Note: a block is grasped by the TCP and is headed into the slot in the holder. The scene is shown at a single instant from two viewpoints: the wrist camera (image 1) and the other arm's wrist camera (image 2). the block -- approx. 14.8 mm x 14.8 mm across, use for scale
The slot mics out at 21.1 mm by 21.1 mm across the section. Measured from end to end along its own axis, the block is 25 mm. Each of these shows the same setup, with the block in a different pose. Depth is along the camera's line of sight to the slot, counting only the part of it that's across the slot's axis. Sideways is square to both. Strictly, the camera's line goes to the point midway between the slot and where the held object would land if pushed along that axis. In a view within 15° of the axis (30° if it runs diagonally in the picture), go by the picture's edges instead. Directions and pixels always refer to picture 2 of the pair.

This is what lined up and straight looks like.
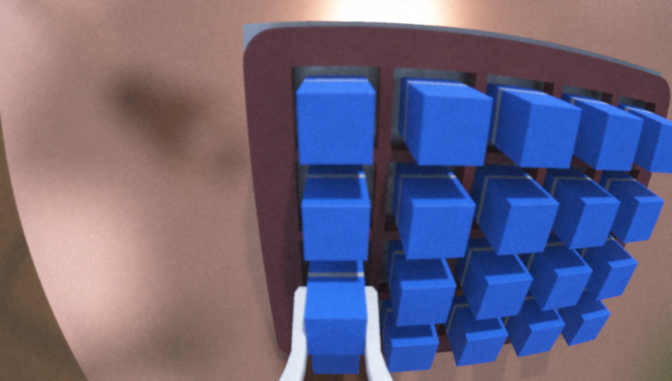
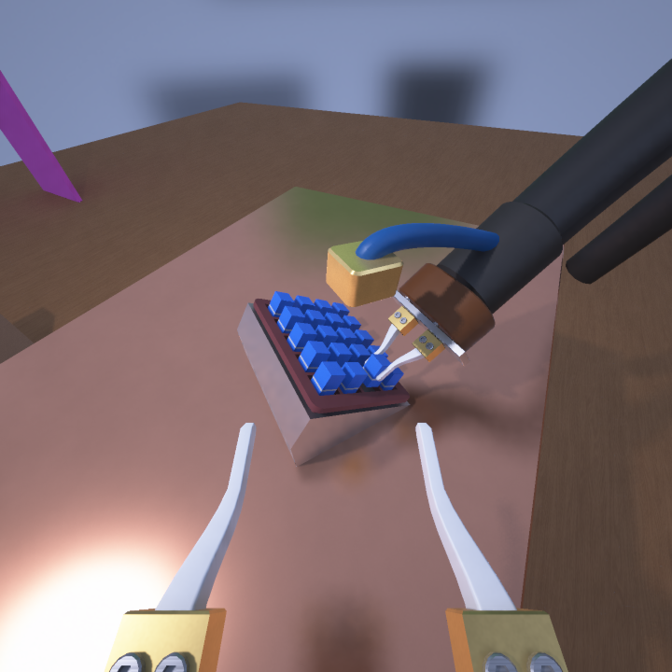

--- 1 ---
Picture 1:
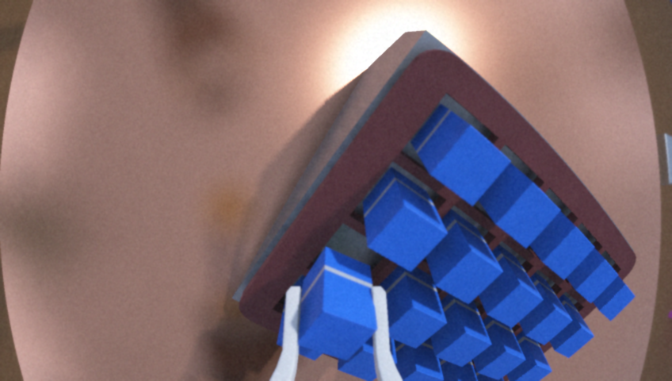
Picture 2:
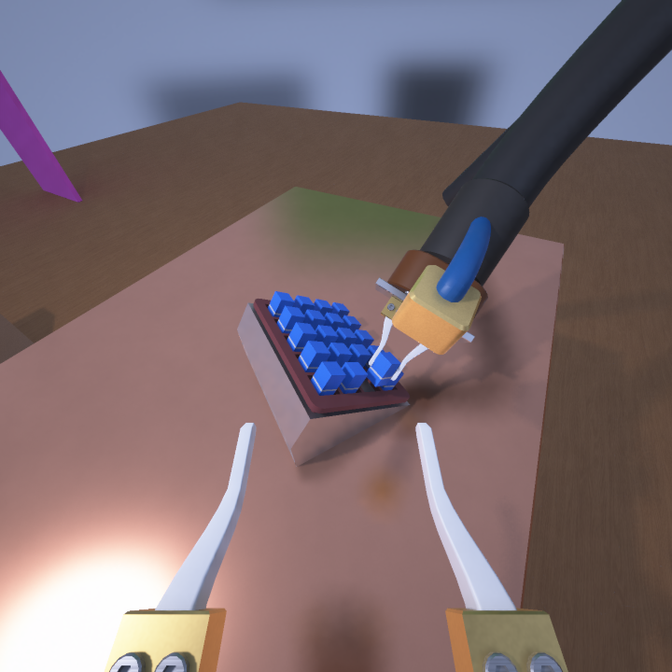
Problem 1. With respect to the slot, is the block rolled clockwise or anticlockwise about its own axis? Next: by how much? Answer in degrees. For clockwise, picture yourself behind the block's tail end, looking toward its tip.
anticlockwise, 6 deg

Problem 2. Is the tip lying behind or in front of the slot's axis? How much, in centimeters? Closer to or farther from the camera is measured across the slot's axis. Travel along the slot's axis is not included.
in front, 0.18 cm

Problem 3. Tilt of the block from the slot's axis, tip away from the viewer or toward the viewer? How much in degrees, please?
toward, 1 deg

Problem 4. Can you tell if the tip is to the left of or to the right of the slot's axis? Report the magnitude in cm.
right, 0.48 cm

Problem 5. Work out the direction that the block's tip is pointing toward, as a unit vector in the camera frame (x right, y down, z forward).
[-0.45, 0.79, 0.42]

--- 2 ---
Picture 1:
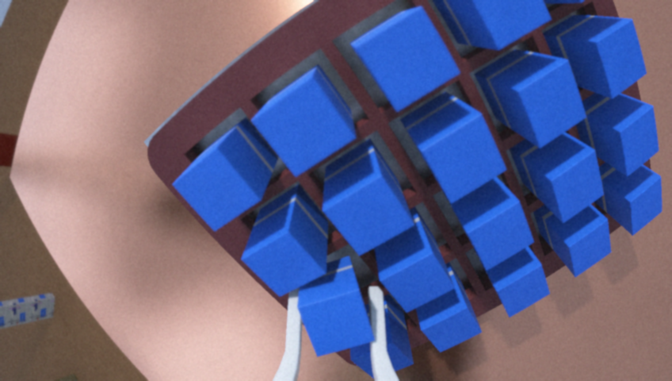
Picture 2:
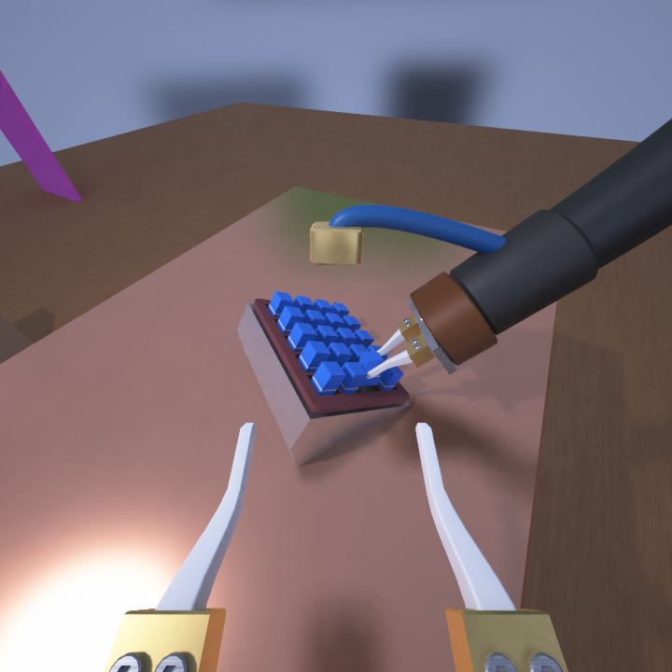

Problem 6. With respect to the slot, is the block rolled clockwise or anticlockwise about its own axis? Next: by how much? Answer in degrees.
clockwise, 18 deg

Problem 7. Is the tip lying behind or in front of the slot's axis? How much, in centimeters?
in front, 0.26 cm

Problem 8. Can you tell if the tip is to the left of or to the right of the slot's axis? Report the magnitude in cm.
left, 0.08 cm

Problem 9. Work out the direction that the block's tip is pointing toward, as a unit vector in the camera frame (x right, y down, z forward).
[-0.14, 0.89, 0.44]

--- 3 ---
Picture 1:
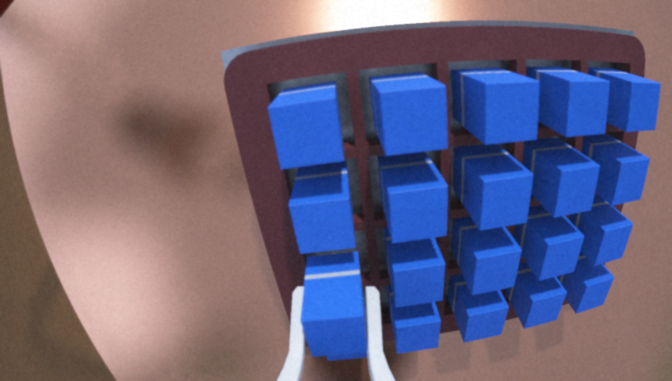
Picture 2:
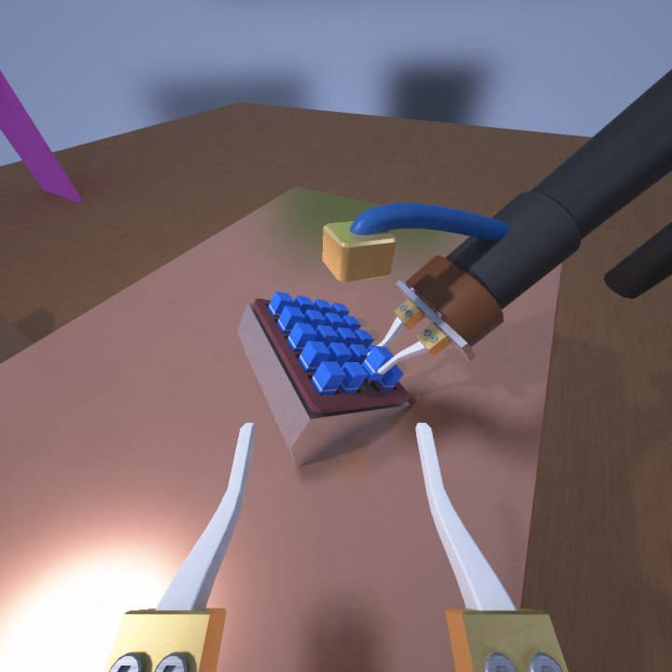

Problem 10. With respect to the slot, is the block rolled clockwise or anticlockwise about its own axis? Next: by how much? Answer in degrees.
0 deg

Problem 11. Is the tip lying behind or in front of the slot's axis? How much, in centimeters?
in front, 0.25 cm

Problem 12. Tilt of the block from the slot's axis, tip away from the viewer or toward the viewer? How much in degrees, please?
0 deg

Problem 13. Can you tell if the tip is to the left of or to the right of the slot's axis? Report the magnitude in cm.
left, 0.19 cm

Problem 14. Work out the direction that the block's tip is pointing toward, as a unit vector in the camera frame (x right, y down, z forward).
[-0.46, 0.77, 0.44]

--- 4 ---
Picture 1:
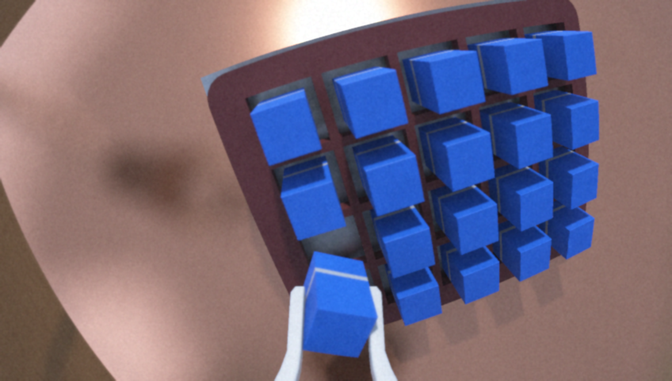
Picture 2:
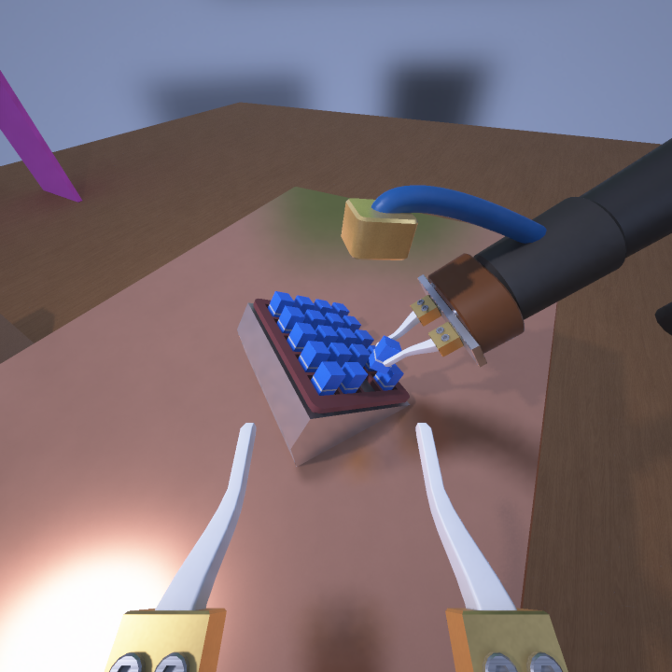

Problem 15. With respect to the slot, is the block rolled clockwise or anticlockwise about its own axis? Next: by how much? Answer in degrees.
clockwise, 33 deg

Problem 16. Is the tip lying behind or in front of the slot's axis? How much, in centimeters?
in front, 0.40 cm

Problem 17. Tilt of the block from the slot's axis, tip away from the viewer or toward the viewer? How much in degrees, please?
away, 2 deg

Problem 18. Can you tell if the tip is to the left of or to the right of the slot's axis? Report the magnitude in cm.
left, 0.09 cm

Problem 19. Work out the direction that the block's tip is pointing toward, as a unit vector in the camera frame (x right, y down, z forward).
[-0.45, 0.76, 0.46]
